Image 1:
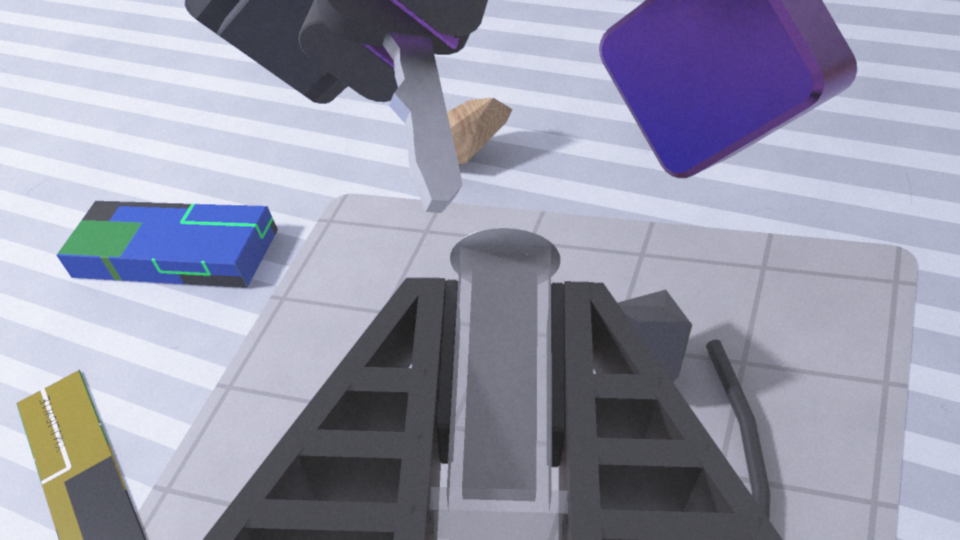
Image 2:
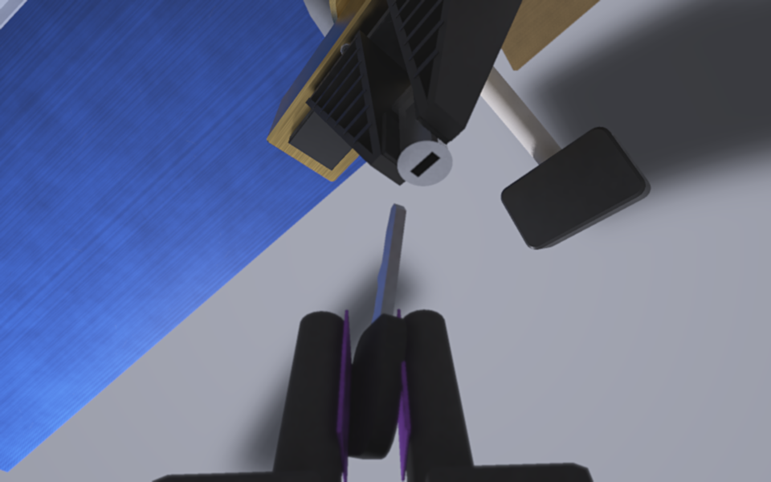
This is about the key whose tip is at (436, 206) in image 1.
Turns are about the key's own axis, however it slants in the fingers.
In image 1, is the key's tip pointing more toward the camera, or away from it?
toward
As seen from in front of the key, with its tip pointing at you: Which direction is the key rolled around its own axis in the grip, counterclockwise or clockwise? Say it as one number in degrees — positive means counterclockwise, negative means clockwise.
17.4
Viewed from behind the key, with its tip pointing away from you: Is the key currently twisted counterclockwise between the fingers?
no
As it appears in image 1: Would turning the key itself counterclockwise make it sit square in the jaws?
no
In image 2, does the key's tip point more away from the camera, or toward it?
away
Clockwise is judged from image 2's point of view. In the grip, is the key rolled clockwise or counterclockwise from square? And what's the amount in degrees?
clockwise, 17.4°
